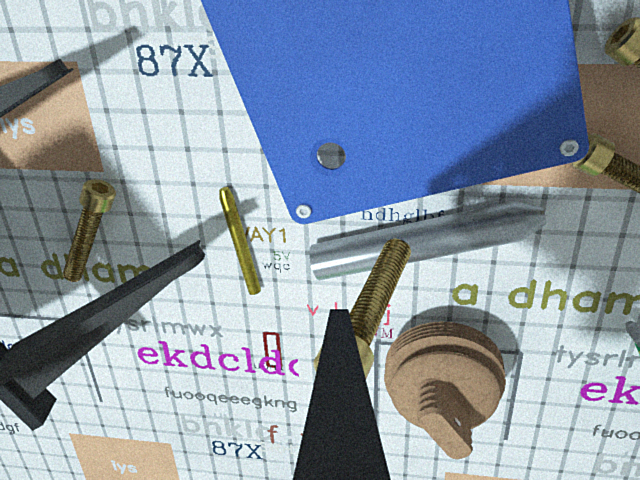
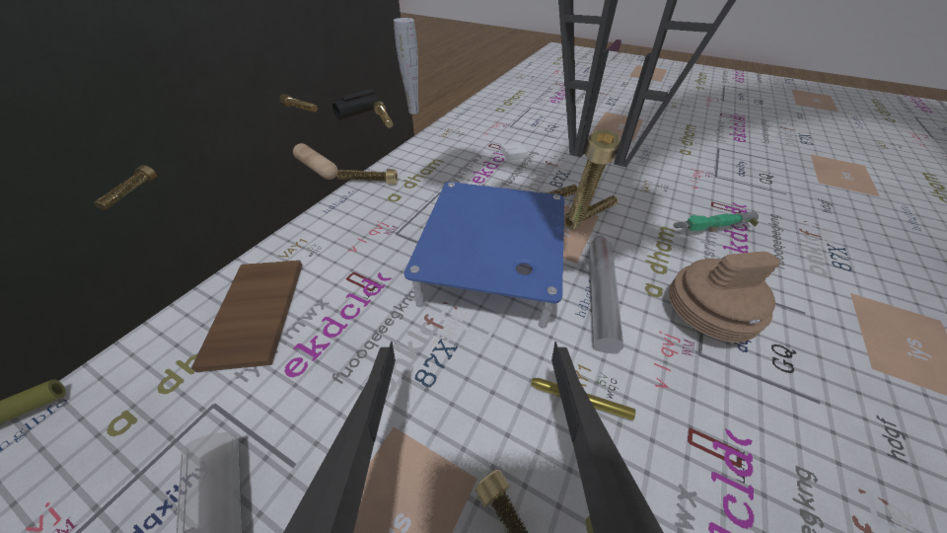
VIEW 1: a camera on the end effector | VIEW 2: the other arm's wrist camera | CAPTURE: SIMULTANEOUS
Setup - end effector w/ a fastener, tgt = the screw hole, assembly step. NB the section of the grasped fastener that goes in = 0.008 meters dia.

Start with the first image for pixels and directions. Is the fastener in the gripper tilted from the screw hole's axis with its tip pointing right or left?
Right

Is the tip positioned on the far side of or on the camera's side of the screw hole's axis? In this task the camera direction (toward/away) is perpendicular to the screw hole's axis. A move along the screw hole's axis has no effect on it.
Far side

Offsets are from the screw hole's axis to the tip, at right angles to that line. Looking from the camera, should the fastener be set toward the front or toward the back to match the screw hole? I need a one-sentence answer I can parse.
It should be set toward the front.

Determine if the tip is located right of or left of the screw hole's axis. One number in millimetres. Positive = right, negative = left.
24.6

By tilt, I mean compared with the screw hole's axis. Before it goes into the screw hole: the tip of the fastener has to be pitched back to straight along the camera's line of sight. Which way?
Away from the lens

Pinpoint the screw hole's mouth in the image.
(330, 157)

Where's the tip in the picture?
(397, 248)

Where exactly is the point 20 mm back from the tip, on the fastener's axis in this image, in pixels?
(376, 293)

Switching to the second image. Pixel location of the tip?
(576, 217)

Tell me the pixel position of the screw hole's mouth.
(524, 267)

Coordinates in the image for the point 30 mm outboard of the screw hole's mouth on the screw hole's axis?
(531, 223)

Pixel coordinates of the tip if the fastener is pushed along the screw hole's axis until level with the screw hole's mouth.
(566, 252)

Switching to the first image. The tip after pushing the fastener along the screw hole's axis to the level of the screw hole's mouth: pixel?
(401, 206)
